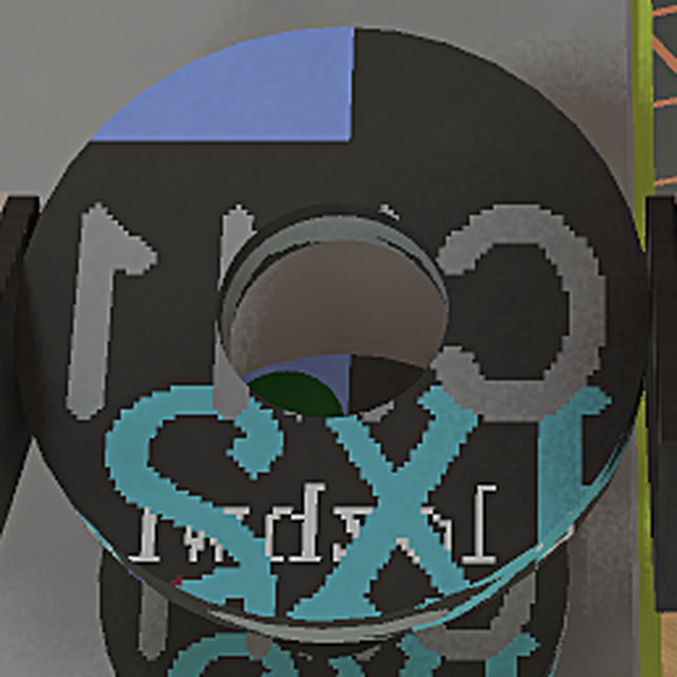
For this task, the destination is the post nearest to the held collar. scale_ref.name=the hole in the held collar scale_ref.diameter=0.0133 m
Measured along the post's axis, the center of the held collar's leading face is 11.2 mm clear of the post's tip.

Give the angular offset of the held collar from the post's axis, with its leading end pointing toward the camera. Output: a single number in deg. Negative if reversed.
0
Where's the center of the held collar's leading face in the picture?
[340, 342]
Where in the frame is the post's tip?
[283, 428]
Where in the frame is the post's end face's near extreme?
[299, 485]
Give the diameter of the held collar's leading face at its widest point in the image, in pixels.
614 px
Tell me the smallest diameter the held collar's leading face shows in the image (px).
567 px
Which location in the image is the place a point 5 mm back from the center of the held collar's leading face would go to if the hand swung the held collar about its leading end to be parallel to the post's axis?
[333, 311]
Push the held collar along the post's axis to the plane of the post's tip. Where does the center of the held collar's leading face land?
[356, 404]
